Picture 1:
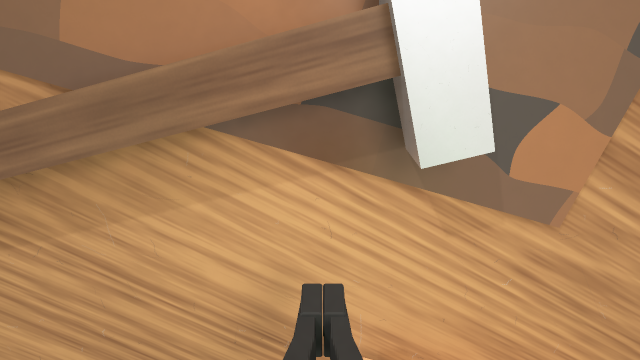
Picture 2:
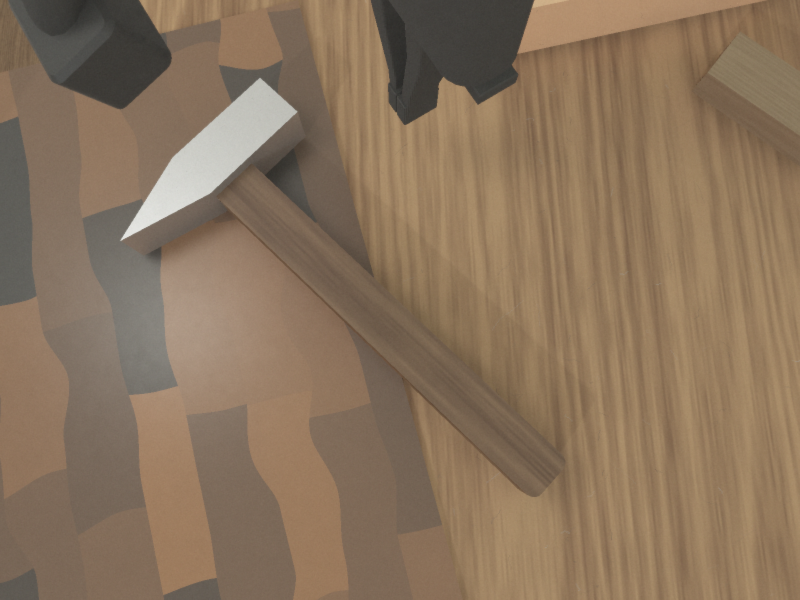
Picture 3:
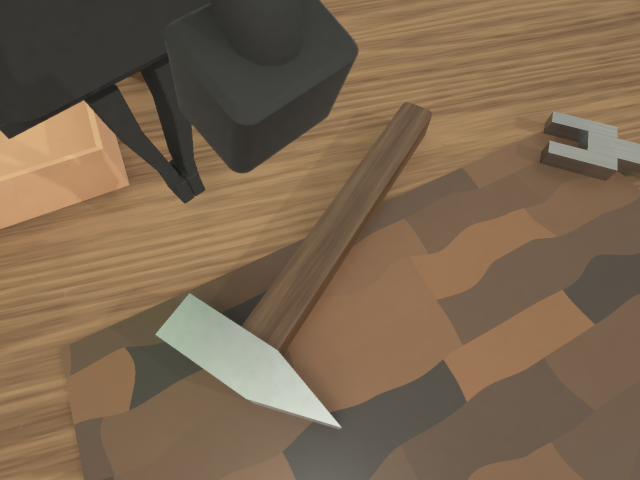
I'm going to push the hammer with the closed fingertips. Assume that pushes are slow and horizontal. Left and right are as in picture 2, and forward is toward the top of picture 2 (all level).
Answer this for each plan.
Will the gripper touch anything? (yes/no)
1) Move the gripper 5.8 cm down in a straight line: yes
